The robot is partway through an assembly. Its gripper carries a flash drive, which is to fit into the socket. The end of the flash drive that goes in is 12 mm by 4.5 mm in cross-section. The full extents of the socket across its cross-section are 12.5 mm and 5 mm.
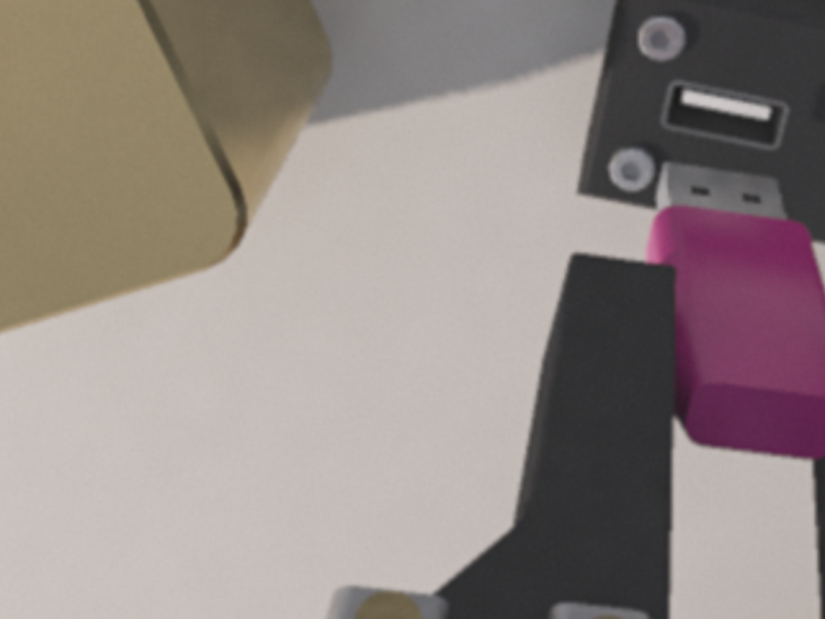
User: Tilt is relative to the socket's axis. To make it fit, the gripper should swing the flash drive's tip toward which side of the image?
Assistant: Right

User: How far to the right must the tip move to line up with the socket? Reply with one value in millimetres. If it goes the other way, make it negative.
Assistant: 1.0

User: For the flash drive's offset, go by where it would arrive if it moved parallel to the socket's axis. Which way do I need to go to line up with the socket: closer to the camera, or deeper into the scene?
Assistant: Closer to the camera.

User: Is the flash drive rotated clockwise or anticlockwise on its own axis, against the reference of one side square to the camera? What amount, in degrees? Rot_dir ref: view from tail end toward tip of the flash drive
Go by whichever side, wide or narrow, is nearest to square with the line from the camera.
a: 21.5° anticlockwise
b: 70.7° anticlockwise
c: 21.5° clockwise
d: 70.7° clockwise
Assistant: c

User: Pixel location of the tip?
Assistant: [716, 188]

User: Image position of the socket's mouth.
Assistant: [724, 115]

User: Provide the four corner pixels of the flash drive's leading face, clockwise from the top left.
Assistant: [664, 160], [776, 177], [767, 215], [655, 199]

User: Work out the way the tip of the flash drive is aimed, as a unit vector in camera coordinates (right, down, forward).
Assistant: [-0.05, -0.37, 0.93]

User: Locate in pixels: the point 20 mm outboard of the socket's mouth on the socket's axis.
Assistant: [726, 198]

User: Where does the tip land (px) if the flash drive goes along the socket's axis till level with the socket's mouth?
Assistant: [716, 141]
